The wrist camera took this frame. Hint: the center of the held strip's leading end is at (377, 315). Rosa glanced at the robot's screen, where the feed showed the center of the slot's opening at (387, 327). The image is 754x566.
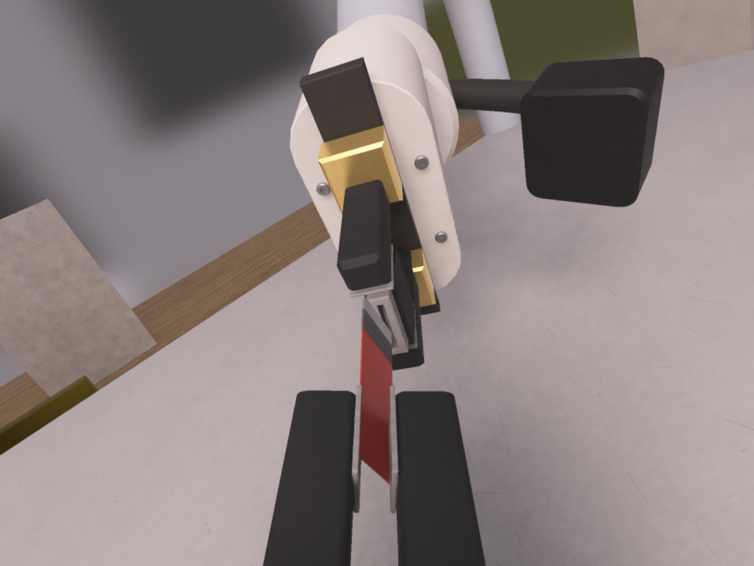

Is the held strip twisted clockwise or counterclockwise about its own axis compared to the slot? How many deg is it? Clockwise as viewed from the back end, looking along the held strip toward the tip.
9 degrees counterclockwise
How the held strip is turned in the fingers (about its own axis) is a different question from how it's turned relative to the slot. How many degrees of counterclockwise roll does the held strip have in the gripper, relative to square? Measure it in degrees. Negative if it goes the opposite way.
27
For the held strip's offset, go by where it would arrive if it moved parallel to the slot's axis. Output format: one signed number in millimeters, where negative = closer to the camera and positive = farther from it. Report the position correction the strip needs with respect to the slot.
12.4
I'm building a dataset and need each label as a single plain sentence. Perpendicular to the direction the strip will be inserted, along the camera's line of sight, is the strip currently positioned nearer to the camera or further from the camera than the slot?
It is positioned nearer to the camera.
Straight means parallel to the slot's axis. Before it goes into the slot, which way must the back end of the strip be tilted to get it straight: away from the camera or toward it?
The back end must be tilted 9° toward the camera.
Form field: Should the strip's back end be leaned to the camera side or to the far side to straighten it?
The back end should be leaned 9° to the camera side.
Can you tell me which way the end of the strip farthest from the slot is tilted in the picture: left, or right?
Right
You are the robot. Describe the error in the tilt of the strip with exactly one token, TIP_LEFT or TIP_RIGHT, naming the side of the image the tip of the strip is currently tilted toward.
TIP_LEFT
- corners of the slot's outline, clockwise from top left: (377, 306), (382, 305), (398, 348), (392, 349)
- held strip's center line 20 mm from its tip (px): (377, 385)
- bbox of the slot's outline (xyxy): [377, 305, 398, 349]
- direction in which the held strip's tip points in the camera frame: [0.00, -0.68, 0.74]
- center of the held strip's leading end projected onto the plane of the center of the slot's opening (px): (380, 290)
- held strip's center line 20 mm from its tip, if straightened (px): (370, 375)
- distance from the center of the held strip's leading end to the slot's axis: 12.7 mm
